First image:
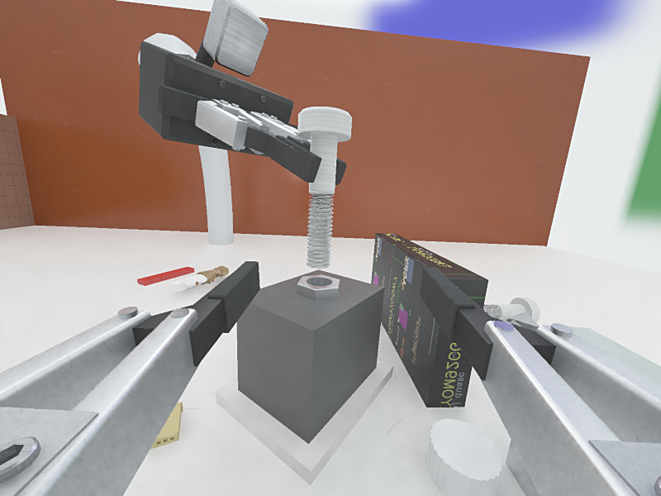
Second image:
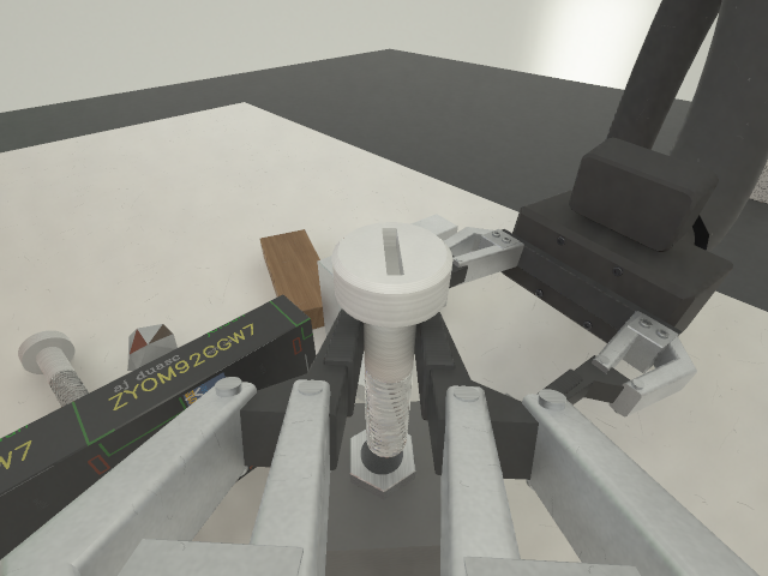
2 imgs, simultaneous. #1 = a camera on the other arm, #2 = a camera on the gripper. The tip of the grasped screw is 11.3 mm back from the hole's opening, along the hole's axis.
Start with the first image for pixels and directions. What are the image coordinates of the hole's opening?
(319,281)

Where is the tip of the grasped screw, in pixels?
(318,265)

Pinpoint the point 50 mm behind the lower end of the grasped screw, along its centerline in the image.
(322,184)

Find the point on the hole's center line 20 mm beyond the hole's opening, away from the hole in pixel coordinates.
(320,251)

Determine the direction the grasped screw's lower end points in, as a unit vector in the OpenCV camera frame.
[-0.06, 0.98, 0.21]

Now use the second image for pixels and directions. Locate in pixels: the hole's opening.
(381,453)

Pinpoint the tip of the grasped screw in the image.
(386,439)

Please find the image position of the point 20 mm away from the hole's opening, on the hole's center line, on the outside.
(382,426)

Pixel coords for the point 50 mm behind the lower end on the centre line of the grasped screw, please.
(389,353)

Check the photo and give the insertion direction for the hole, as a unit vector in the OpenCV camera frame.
[0.00, 0.78, 0.63]

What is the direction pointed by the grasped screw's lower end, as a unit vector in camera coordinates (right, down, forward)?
[0.00, 0.78, 0.63]

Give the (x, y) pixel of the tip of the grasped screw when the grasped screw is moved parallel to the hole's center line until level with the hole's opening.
(386,453)

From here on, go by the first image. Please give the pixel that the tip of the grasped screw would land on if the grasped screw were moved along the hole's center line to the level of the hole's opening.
(317,282)

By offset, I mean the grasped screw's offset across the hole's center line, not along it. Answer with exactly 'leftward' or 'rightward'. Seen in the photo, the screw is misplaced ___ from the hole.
leftward

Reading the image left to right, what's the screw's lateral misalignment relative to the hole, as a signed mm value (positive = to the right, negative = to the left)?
-1.2 mm

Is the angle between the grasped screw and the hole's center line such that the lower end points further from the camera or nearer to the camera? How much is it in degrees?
0 degrees

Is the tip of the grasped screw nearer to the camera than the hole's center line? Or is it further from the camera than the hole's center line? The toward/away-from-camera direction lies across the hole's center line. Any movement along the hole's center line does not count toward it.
Nearer

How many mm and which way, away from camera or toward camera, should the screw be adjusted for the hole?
1.2 mm away from the camera.

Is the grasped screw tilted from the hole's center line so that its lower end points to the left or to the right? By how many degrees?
0 degrees
